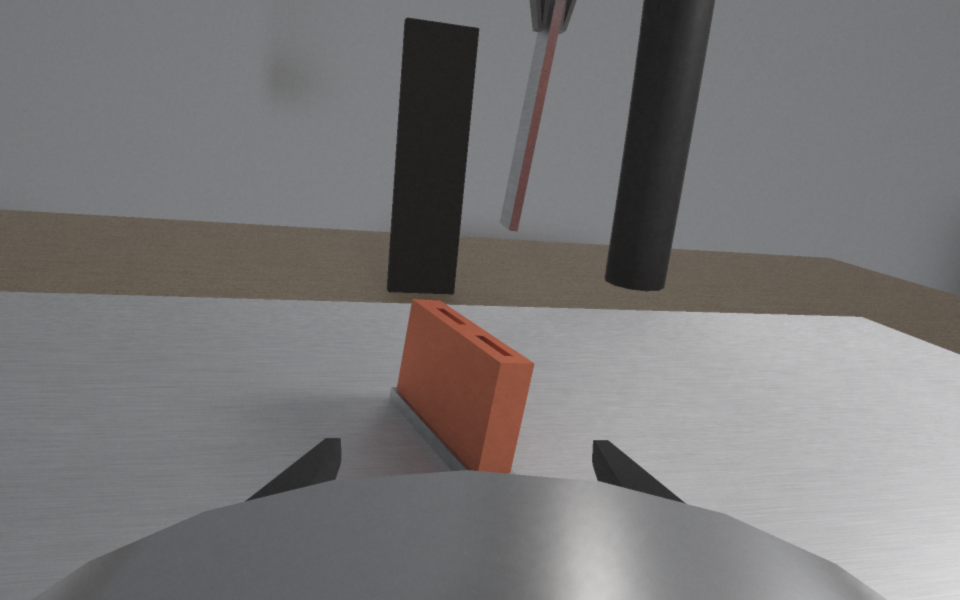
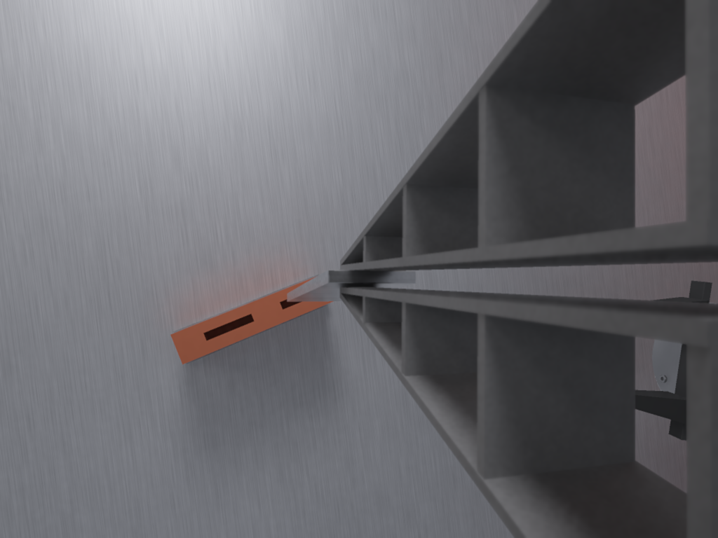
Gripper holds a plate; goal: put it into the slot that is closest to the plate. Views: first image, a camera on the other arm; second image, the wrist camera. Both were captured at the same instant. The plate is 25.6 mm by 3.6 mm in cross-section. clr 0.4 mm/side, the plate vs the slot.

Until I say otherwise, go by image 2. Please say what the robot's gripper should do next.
Twist the plate 22 deg counterclockwise, as seen from its tail end. Shift the plate 2.3 mm right and 3.6 mm up in the image. Then slide it straight in.
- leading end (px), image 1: (508,227)
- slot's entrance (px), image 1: (493,345)
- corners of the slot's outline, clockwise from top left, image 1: (474,335), (483,335), (513,356), (504,356)
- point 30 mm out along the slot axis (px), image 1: (507,279)
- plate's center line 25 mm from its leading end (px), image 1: (520,167)
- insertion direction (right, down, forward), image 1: [-0.19, 0.96, 0.21]
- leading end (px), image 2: (315,297)
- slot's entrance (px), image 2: (303,296)
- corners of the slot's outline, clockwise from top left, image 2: (279,302), (323,284), (326,291), (282,309)
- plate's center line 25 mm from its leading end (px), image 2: (325,293)
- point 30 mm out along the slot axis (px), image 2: (312,293)
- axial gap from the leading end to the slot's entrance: 51.9 mm
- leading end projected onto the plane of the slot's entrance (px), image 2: (299,303)
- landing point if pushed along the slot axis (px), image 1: (484,342)
